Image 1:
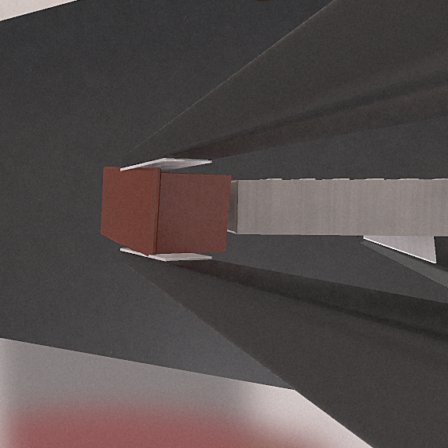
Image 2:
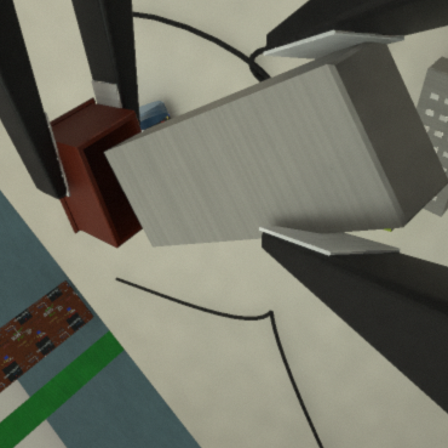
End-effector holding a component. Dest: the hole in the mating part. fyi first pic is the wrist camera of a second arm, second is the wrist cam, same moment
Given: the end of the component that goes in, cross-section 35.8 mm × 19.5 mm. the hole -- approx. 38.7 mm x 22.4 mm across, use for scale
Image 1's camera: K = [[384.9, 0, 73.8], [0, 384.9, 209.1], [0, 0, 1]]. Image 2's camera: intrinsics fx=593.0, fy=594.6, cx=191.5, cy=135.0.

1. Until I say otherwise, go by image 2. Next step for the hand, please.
Swing the component's tail end 16° down in the image and 14° away from the camera, pivoting on its tip. Turn it 5° counterclockwise, as seen from its tail end. Then slide it straight in.

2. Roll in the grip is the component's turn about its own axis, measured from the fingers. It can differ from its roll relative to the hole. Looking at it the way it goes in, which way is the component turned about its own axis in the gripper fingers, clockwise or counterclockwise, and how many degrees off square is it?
26° counterclockwise

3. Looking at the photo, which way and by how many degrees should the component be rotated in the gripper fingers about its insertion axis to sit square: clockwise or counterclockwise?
clockwise, 26°

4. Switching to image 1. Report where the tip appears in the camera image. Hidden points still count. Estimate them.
[220, 205]

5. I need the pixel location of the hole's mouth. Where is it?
[193, 207]

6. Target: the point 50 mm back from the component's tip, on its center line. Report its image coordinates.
[349, 206]

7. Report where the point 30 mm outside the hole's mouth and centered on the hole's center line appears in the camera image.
[255, 207]

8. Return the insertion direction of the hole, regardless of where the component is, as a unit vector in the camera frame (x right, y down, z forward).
[-0.96, 0.00, -0.29]

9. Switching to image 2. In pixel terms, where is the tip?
[149, 186]

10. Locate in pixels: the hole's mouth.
[126, 180]

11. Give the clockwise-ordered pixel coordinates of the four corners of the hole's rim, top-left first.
[82, 149], [132, 118], [164, 207], [120, 240]

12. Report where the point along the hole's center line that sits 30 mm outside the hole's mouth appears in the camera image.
[180, 198]

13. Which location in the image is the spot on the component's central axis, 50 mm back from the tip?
[237, 164]

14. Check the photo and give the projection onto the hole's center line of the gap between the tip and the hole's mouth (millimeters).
13 mm

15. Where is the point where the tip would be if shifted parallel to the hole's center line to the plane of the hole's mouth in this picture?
[127, 179]

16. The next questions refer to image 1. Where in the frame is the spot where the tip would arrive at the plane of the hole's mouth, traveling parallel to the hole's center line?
[193, 205]

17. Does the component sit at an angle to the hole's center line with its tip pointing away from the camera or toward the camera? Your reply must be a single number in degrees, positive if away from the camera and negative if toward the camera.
21

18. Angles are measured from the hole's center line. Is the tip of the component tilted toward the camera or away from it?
away
